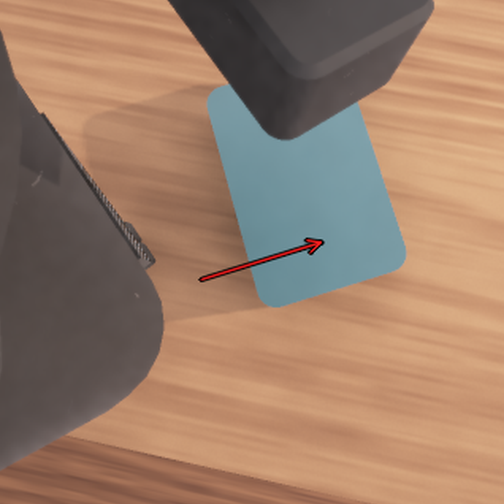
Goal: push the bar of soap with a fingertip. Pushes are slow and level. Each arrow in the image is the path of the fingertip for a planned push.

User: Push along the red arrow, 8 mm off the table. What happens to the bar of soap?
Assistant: It slides, and turns counterclockwise by about 30° (seen from above).
